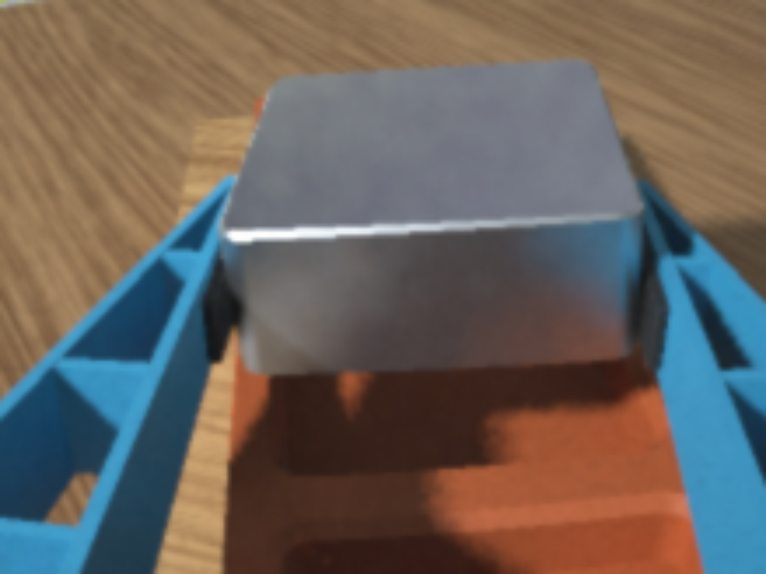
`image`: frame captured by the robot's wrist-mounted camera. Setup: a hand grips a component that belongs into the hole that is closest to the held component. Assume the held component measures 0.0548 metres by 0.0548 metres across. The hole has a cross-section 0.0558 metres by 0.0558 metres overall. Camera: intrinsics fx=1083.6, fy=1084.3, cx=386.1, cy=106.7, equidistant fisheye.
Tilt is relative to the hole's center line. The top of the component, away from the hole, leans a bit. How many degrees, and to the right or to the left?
4.2° to the left
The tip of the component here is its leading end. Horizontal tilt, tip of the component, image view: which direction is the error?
Right
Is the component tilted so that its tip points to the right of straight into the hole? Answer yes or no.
yes
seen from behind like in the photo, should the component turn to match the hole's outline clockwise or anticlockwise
anticlockwise
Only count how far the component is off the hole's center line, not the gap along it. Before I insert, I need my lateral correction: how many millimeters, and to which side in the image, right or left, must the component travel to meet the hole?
2.3 mm, right
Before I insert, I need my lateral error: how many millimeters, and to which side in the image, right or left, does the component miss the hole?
2.3 mm, left
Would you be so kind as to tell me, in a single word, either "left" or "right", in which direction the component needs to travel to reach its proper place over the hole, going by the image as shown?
right
